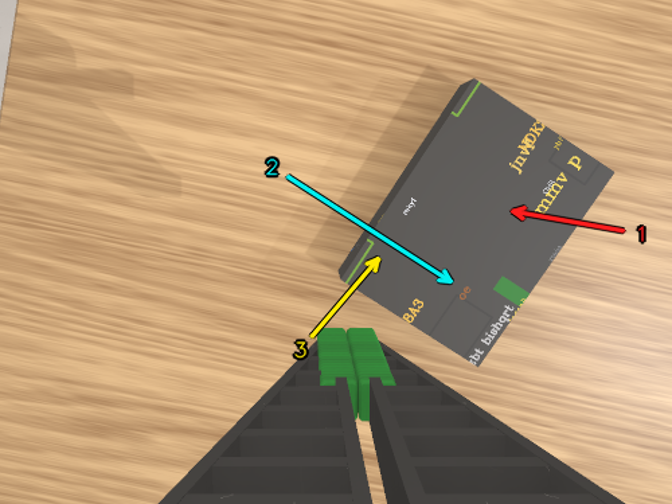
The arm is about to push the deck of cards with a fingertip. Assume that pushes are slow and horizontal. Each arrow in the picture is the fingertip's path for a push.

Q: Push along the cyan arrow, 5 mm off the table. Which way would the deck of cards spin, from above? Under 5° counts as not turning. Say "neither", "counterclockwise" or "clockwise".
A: counterclockwise
